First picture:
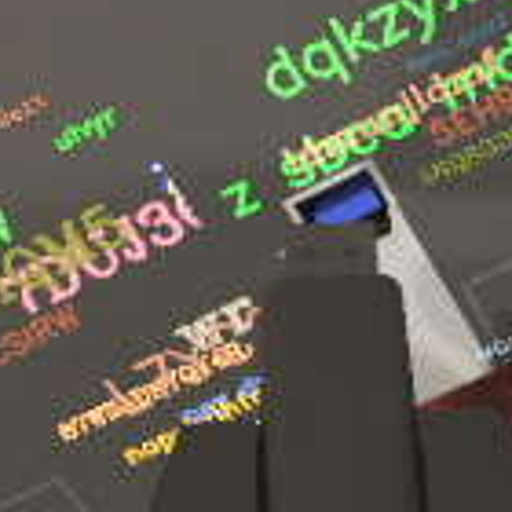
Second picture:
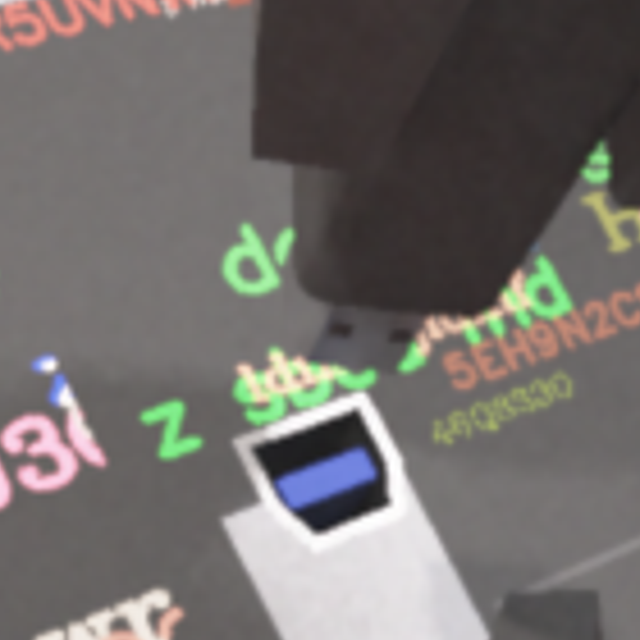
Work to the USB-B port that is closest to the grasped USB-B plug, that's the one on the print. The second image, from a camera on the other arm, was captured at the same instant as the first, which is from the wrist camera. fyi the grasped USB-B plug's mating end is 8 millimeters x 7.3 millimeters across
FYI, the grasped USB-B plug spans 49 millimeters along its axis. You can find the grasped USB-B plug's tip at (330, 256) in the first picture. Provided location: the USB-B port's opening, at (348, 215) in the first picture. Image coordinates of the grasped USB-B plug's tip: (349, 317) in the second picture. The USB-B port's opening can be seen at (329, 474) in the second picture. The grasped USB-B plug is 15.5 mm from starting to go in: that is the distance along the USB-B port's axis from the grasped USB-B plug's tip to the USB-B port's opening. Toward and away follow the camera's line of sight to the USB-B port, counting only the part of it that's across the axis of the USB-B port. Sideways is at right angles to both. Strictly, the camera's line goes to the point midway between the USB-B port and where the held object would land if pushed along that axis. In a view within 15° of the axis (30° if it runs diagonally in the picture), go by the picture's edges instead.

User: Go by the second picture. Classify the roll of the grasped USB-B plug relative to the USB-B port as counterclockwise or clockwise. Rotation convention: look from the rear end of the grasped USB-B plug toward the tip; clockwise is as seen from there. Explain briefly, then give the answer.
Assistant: Across its tip, its midline runs from (283, 310) to (413, 324)
Matched to the USB-B port, that would run from (290, 337) to (406, 297)
So it's rolled about 26° clockwise
Final answer: Clockwise
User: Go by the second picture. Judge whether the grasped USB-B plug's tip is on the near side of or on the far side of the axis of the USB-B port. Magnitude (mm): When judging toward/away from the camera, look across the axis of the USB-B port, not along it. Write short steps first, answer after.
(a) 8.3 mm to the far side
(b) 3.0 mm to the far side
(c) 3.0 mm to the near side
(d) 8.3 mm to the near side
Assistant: The second picture: tip at (349, 317), USB-B port at (329, 474)
The first picture: tip at (330, 256), USB-B port at (348, 215)
Let g be the gap along the axis, d the offset away from the second picture's camera, and s the offset to the right in the second picture
s ≈ -3.6 mm
In the second picture it looks 9.0 mm out along the axis: 0.41 g + 0.91 d + 0.03 s = 9.0
In the first picture it looks 3.6 mm out along the axis: 0.48 g - 0.78 d + 0.4 s = 3.6
Solving: g = 15.5 mm, d = 3.0 mm
Final answer: b
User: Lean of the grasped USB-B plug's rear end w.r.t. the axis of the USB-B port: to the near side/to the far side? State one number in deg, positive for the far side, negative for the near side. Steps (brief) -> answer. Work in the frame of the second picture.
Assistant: Tip at (349, 317)
30 mm back along its center line: (482, 56)
If it were straight, that would be at (482, 56)
The difference has a component of 0.0 px to the far side
At about 16.73 px/mm, that's 0.0 / 16.73 = 0.0 mm
Its rear end leans asin(0.0 / 30) = 0° that way
Final answer: 0
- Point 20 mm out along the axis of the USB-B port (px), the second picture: (399, 355)
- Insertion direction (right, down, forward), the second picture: [-0.41, 0.33, 0.85]
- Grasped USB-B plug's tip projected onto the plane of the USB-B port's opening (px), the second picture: (301, 413)
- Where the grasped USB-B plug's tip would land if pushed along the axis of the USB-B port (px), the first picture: (326, 177)
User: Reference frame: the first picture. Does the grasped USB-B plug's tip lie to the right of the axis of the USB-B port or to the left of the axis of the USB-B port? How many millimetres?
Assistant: 1.9 mm left
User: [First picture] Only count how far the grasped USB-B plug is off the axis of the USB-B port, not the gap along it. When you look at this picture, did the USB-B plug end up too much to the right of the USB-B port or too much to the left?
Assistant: left
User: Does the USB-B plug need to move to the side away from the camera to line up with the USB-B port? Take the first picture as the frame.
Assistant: Yes
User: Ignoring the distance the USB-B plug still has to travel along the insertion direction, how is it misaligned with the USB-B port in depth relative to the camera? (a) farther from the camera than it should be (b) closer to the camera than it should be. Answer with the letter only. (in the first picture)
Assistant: b
